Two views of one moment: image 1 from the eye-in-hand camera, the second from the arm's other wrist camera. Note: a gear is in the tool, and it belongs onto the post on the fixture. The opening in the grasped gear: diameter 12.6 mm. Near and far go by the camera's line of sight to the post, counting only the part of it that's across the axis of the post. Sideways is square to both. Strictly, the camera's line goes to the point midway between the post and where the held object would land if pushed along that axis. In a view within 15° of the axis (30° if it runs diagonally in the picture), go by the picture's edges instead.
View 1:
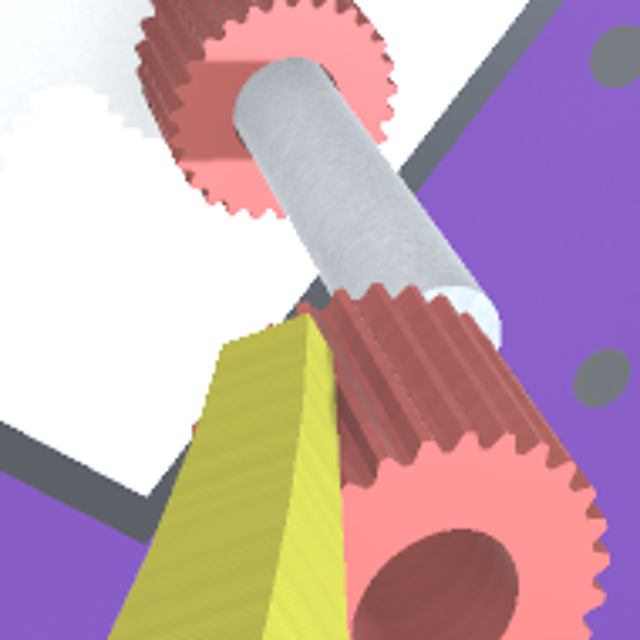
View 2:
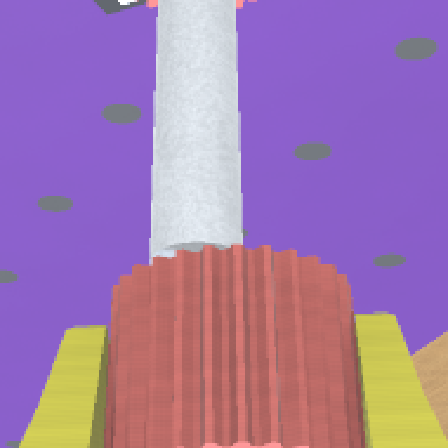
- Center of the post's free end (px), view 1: (439, 348)
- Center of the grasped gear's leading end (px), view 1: (349, 439)
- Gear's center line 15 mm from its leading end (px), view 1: (419, 578)
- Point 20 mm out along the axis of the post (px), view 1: (542, 508)
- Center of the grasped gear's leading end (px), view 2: (231, 294)
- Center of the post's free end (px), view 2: (196, 262)
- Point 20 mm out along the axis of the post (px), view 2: (196, 446)
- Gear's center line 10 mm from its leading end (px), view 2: (233, 393)
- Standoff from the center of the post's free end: 7.9 mm
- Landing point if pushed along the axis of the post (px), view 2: (229, 225)
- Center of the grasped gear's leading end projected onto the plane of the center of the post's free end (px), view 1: (317, 378)
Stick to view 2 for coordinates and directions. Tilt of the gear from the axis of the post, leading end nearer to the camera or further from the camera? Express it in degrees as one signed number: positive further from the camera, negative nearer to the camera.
0
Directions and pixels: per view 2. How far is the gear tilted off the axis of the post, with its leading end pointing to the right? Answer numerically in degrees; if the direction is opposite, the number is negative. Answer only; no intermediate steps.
0
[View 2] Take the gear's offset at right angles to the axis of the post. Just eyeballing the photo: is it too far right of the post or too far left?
It's too far right.
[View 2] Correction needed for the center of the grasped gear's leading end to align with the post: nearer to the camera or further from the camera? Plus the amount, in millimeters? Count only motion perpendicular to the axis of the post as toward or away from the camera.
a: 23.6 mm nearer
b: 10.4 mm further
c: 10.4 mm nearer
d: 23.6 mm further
b
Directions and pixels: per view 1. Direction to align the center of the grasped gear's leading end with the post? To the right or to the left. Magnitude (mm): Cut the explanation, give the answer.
Right, 10.1 mm
